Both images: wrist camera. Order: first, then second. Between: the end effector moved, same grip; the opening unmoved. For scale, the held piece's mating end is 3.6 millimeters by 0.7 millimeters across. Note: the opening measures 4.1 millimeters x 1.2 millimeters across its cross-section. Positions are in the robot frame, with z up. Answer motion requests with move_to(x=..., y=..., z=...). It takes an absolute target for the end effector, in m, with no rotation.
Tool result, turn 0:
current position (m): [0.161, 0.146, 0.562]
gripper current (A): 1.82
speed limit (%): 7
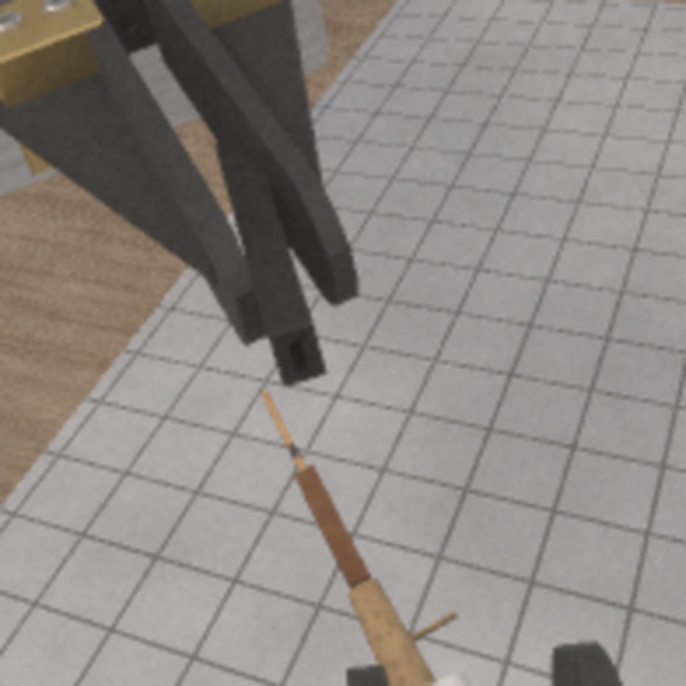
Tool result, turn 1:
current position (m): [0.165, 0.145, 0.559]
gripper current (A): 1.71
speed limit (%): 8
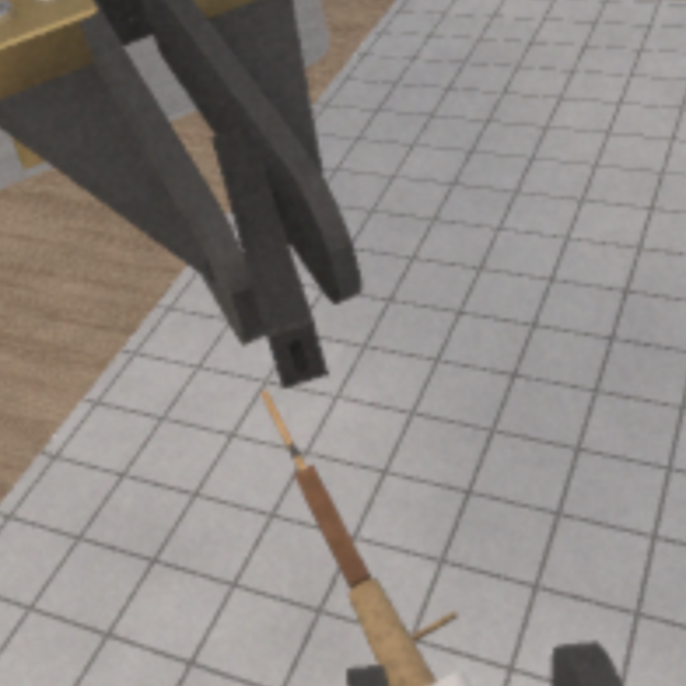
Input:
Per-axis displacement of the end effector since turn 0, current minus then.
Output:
[0.004, -0.001, -0.003]

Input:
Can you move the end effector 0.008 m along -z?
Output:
move_to(x=0.165, y=0.145, z=0.551)
